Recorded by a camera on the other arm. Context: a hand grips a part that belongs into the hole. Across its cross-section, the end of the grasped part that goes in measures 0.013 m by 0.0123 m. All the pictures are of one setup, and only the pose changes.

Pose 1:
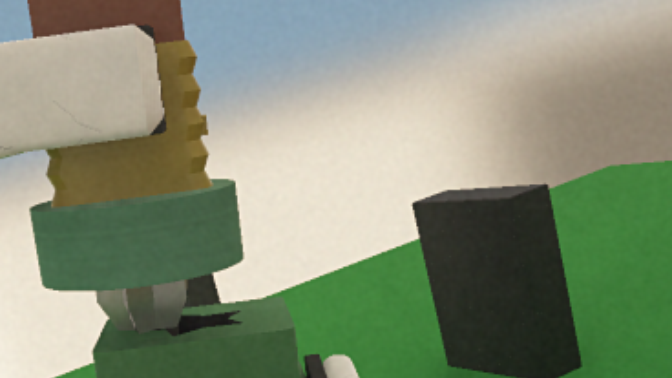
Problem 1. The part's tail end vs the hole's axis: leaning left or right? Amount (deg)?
Right, 0.2°
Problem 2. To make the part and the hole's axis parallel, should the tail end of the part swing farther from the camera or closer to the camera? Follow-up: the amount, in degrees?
Farther, 1.4°
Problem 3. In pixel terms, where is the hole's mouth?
x=194, y=322
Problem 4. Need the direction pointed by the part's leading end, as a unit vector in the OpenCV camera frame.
[0.12, 0.95, 0.29]

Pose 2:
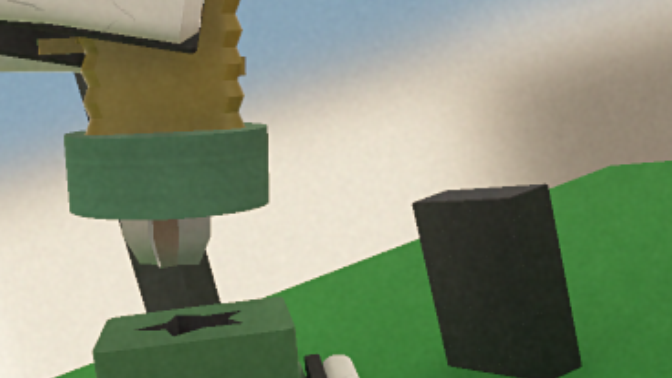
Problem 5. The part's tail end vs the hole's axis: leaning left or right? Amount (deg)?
Right, 4.7°
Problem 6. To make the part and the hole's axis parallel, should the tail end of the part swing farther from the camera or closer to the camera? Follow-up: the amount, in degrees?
Farther, 3.1°
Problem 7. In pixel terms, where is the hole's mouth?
x=194, y=322
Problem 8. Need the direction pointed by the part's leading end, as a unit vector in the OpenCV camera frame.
[0.04, 0.95, 0.31]

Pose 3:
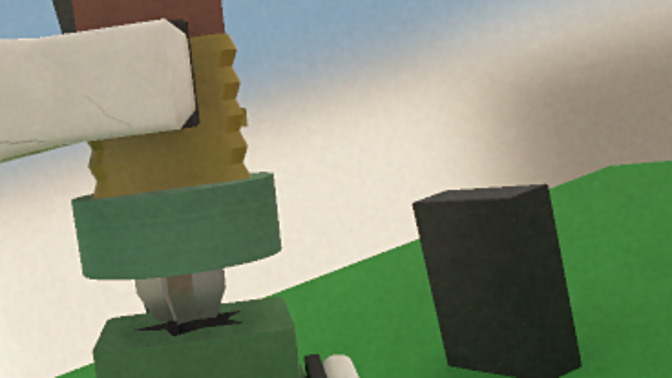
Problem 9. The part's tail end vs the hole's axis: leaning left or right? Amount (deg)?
0.0°
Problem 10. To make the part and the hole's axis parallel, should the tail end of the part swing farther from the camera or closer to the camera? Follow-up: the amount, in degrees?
Farther, 0.1°
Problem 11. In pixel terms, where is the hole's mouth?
x=194, y=322
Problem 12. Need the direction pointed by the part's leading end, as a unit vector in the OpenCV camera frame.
[0.13, 0.96, 0.27]

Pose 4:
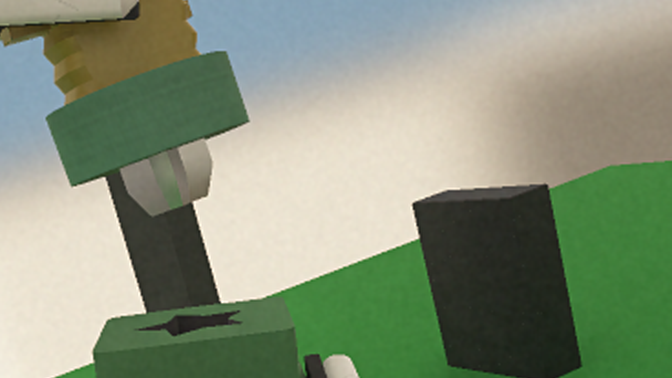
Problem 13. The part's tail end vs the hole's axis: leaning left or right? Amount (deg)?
Left, 12.2°
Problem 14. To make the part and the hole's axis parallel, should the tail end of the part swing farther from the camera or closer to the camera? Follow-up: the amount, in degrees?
Closer, 3.2°
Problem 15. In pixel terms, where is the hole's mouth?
x=194, y=322
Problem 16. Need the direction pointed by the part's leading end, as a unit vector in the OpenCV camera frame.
[0.34, 0.92, 0.20]

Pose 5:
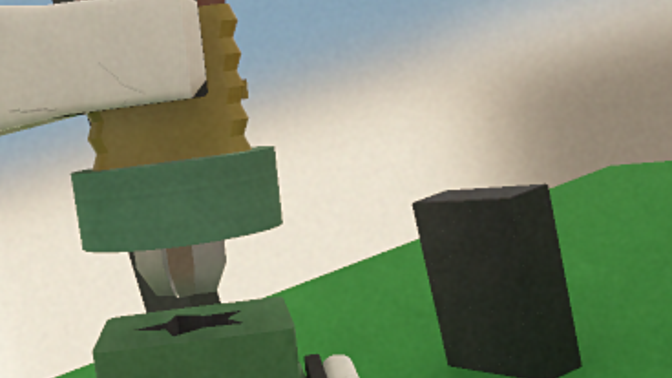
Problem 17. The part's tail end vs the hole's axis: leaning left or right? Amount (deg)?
0.0°
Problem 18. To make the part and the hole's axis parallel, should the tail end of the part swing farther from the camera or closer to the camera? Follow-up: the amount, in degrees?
0.0°
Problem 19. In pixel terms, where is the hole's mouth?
x=194, y=322
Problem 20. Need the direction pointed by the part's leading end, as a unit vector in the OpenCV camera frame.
[0.13, 0.96, 0.26]

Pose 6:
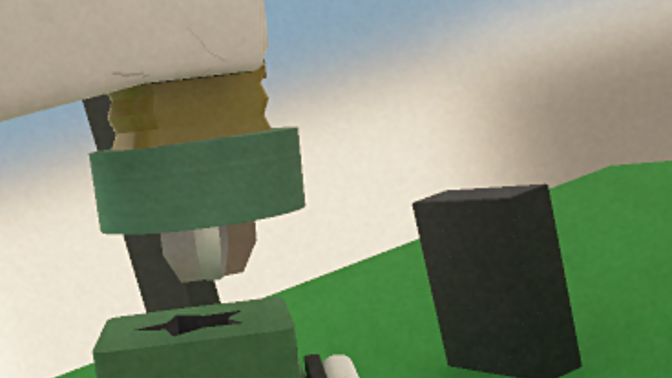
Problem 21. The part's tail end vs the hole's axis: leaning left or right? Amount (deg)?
Right, 0.3°
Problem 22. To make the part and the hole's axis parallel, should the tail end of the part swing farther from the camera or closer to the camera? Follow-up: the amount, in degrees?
Farther, 0.3°
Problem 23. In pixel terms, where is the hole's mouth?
x=194, y=322
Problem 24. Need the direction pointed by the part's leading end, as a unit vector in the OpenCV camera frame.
[0.12, 0.96, 0.27]

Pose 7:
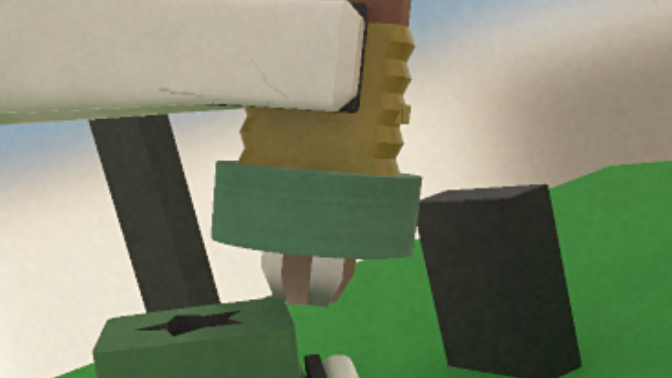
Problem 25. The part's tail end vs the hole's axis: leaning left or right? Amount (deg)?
Right, 11.2°
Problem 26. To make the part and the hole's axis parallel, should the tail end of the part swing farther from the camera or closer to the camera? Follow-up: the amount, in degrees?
Closer, 0.3°
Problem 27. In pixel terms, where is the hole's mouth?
x=194, y=322
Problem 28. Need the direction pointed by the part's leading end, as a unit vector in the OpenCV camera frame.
[-0.07, 0.96, 0.26]
